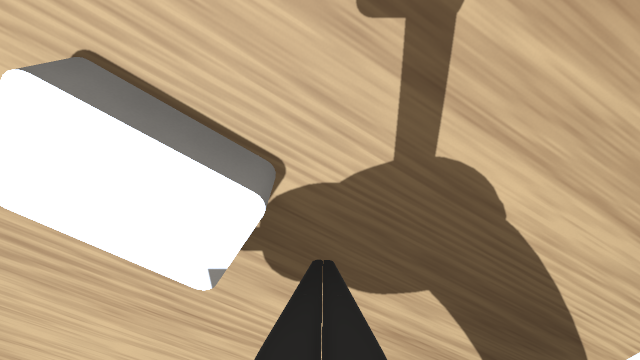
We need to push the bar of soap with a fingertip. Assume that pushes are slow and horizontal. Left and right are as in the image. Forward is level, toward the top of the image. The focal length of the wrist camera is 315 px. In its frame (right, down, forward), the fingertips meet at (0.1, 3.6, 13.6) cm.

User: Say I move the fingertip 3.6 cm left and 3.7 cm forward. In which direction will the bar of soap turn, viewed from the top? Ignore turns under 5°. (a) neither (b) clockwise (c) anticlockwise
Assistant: c

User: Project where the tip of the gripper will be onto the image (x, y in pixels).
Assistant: (228, 187)

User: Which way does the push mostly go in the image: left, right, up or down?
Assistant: left

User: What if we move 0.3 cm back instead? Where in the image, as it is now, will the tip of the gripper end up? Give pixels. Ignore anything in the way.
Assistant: (322, 268)
